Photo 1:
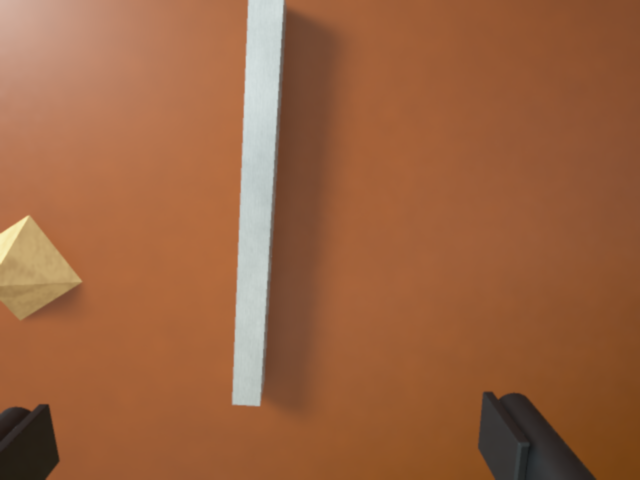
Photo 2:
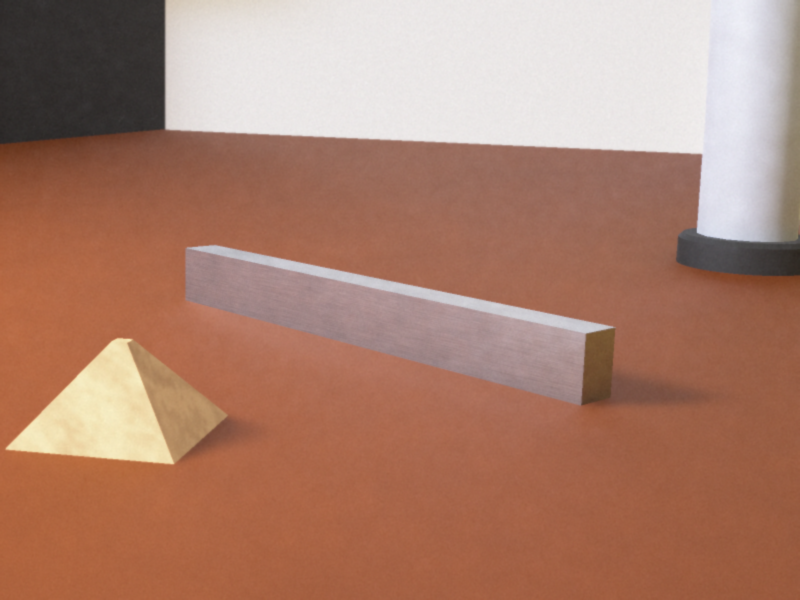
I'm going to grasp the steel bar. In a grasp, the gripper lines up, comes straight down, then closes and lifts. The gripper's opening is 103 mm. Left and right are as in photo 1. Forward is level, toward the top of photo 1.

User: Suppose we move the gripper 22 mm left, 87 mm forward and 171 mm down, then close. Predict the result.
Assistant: It swings in the fingers, since they grip too far from its center of mass.

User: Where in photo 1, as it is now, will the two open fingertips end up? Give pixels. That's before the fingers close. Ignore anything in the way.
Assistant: [166, 106] and [341, 104]

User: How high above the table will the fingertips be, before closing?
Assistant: 11 mm
